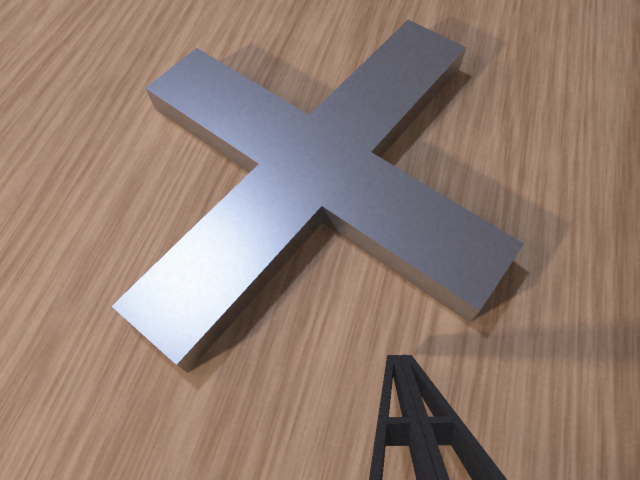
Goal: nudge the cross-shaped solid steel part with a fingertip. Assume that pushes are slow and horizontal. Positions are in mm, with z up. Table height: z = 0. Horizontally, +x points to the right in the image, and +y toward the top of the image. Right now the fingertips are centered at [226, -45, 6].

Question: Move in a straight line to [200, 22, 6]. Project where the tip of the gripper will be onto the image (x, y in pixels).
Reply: [314, 173]

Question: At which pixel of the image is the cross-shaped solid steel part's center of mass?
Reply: [315, 167]

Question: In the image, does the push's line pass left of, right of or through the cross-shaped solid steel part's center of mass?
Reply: Through it

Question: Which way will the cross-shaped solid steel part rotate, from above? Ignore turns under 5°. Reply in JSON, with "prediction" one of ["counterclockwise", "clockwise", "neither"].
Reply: {"prediction": "neither"}
